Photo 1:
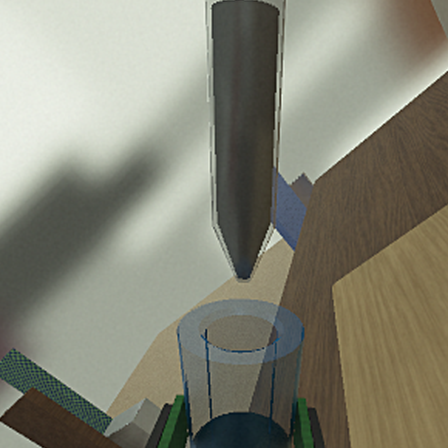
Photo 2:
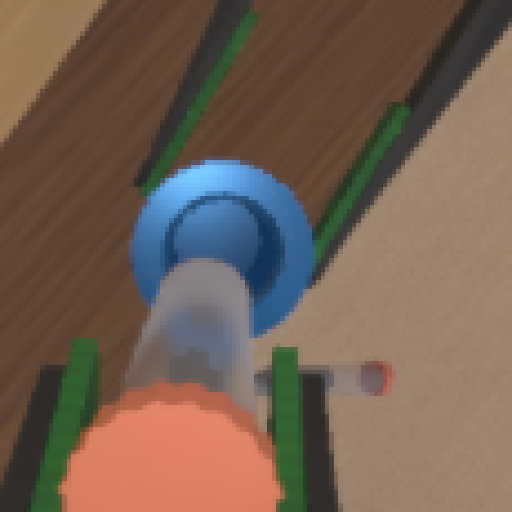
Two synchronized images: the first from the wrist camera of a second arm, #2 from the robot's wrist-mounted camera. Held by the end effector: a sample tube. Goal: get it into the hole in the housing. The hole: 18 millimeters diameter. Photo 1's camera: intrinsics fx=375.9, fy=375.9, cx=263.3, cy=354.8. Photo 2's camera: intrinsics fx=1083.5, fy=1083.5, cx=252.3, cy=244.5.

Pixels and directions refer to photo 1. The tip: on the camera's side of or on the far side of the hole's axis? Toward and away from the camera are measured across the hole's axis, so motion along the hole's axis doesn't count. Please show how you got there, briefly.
Tip at [243, 280], hole at [241, 327]
Gap along the axis ≈ 9.8 mm
Pushed straight in, it lands at [243, 315]
Its miss has a component of 11.3 px away from the camera
Scale that way ≈ 1.97 px/mm
Offset = 11.3 / 1.97 = 5.7 mm
Answer: Far side
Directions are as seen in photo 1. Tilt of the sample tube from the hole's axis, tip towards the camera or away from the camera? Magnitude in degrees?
Towards, 6 degrees
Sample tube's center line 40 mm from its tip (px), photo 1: [244, 79]
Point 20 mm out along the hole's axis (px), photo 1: [241, 247]
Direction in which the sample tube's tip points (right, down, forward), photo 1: [-0.03, 0.87, 0.49]
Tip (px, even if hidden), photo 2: [205, 288]
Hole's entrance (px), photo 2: [223, 253]
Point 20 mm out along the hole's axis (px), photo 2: [227, 263]
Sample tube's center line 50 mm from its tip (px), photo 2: [192, 371]
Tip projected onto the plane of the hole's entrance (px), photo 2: [204, 281]
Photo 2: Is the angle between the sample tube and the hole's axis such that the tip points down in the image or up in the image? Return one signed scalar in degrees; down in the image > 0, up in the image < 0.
-5
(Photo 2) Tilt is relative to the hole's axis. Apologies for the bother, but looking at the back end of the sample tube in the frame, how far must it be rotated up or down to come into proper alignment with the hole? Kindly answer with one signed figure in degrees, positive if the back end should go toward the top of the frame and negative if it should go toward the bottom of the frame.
+5°
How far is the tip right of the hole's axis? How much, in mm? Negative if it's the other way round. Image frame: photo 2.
-3.2
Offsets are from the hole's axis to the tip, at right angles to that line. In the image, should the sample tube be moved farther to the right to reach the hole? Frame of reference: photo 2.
Yes
